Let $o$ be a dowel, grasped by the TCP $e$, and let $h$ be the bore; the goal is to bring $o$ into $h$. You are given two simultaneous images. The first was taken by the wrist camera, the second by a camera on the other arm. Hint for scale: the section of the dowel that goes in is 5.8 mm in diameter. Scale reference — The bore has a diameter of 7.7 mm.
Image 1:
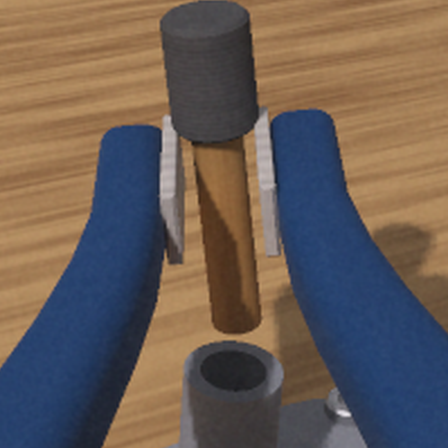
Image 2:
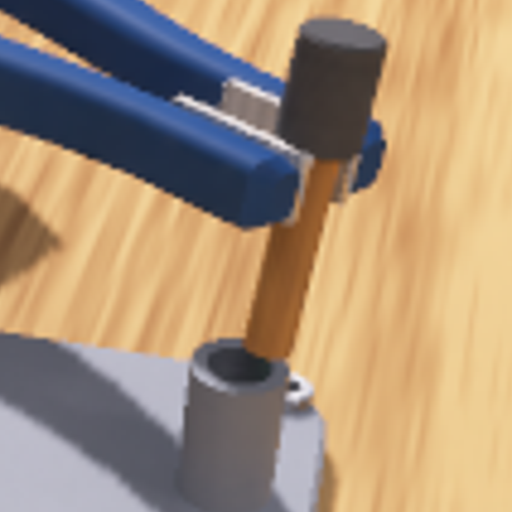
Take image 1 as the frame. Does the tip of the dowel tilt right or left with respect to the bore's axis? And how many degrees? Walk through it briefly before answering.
Tip at [237, 320]
30 mm back along its center line: [211, 86]
If it were straight, that would be at [254, 87]
The difference has a component of 42.4 px left
At about 9.25 px/mm, that's 42.4 / 9.25 = 4.6 mm
Its back end leans asin(4.6 / 30) = 9° that way, so its tip points right
Answer: 9 degrees right
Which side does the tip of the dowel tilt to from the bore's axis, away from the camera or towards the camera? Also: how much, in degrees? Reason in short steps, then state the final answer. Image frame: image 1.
If it were straight, the dowel would be seen about 56° from end-on
It's seen about 56° from end-on
Its back end leans 56 - 56 = 0°
Answer: 0 degrees
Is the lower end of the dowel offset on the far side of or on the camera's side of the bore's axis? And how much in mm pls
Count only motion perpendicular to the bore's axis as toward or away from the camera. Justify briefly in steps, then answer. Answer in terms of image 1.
Image 1: tip at [237, 320], bore at [233, 370]
Image 2: tip at [267, 347], bore at [239, 365]
Let g be the gap along the axis, d the offset away from image 1's camera, and s the offset to the right in image 1
s ≈ 0.0 mm
In image 1 it looks 5.6 mm out along the axis: 0.81 g + 0.59 d = 5.6
In image 2 it looks 2.5 mm out along the axis: 0.83 g - 0.34 d - 0.45 s = 2.5
Solving: g = 4.4 mm, d = 3.4 mm
Answer: 3.4 mm to the far side
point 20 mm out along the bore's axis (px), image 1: [244, 219]
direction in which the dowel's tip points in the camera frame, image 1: [0.10, 0.93, 0.35]
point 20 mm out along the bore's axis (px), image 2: [259, 217]
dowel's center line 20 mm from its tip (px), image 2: [306, 188]
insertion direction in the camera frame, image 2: [-0.01, 0.84, 0.54]
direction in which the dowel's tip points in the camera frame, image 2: [-0.13, 0.89, 0.45]
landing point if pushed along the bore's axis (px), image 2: [262, 379]
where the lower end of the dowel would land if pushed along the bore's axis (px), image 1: [234, 352]
